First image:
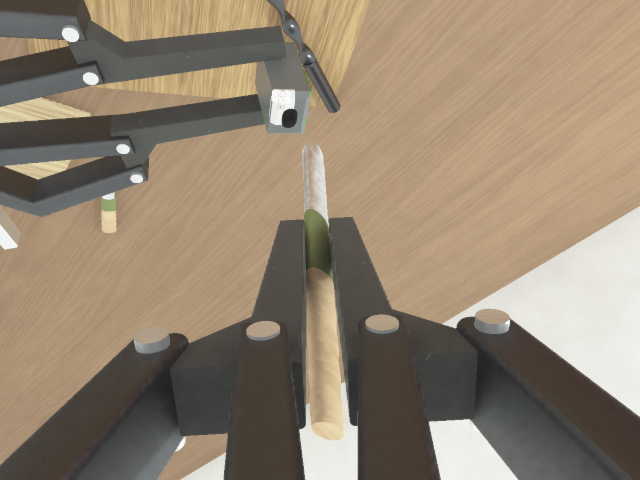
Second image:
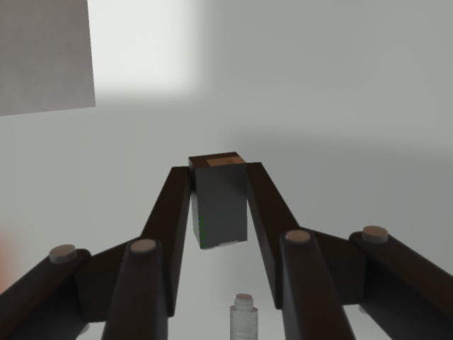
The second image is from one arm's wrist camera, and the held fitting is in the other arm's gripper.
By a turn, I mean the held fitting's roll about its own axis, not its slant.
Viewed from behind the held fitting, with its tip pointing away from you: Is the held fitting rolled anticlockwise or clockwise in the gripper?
anticlockwise
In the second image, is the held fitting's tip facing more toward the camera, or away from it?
toward
